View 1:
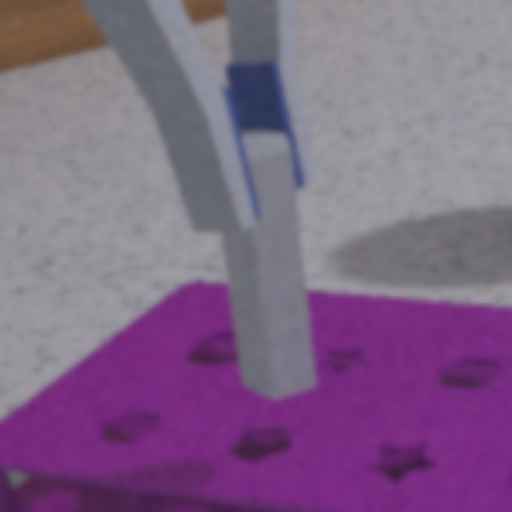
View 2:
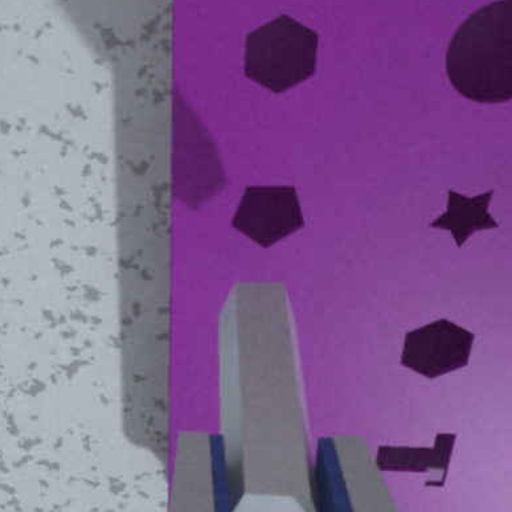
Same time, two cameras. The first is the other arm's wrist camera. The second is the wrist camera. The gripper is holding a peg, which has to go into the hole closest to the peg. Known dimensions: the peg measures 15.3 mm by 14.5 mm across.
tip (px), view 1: [281, 379]
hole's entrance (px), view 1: [259, 443]
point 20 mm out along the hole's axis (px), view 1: [240, 363]
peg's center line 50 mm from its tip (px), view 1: [253, 148]
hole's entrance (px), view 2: [268, 214]
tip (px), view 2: [257, 308]
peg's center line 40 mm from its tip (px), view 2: [269, 466]
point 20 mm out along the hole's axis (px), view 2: [278, 261]
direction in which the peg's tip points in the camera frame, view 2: [0.11, -0.59, 0.80]
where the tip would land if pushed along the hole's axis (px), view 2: [250, 260]
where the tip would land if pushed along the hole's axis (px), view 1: [298, 456]
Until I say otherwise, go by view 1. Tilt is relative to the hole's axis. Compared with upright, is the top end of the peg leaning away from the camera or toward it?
toward
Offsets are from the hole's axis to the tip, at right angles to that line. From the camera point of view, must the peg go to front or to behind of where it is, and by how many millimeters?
To behind, 9 mm
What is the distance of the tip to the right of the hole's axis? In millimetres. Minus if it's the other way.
+8
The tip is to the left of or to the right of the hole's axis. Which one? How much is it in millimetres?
right, 8 mm
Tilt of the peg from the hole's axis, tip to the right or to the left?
left
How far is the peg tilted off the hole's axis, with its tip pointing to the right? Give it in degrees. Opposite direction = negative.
-4.1
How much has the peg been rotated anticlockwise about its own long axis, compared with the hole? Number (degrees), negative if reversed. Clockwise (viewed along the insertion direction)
0.0
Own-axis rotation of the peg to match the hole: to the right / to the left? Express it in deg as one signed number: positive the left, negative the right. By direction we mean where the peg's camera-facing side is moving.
0.0
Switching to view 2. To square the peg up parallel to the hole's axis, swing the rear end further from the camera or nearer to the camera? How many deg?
nearer, 5.7°
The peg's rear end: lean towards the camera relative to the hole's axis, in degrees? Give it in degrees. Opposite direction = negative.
-5.7
